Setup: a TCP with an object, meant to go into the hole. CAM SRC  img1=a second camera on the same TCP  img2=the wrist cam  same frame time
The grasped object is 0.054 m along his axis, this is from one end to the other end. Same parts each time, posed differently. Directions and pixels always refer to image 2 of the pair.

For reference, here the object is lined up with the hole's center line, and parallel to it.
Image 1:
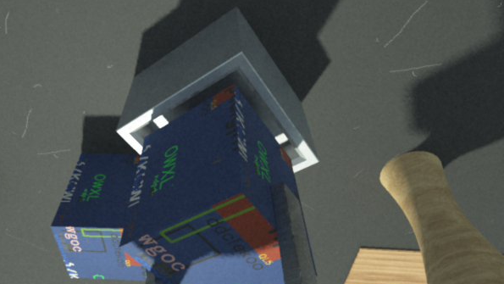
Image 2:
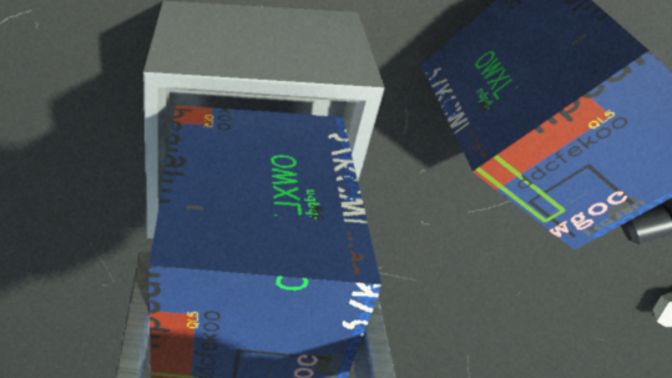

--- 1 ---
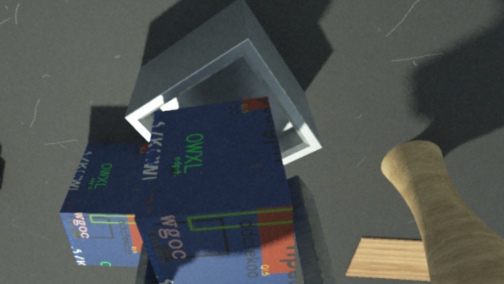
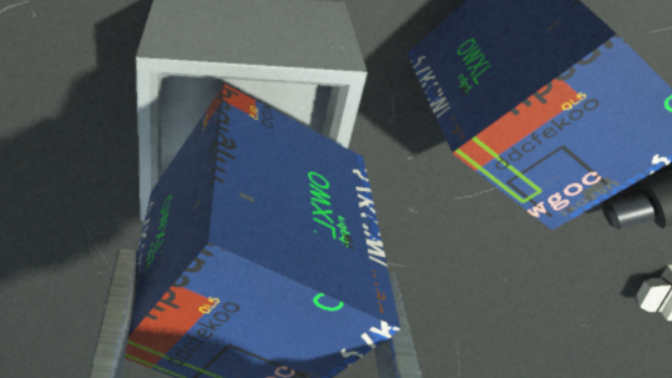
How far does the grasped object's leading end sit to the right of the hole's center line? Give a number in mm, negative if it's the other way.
3

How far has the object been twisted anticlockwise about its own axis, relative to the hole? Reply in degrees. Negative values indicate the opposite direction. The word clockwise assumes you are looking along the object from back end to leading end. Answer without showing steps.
-26
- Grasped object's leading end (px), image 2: (251, 174)
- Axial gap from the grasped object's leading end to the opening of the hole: 8 mm

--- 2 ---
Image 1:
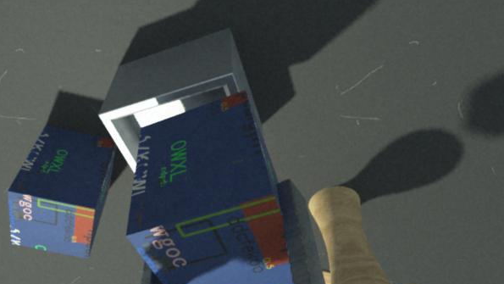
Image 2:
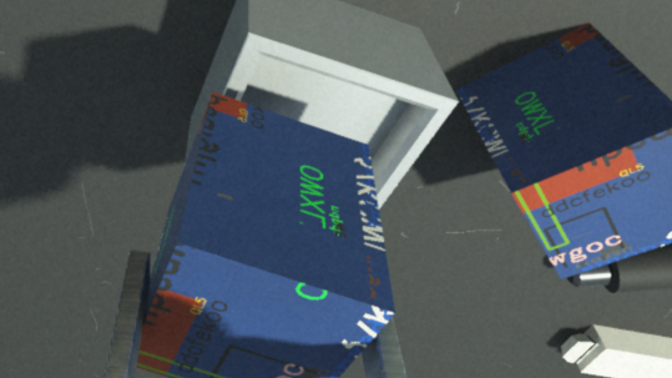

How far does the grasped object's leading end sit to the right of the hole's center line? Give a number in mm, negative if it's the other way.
-13

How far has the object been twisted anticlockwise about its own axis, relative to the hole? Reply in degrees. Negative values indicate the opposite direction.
1
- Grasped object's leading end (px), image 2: (261, 177)
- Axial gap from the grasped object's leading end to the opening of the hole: 11 mm
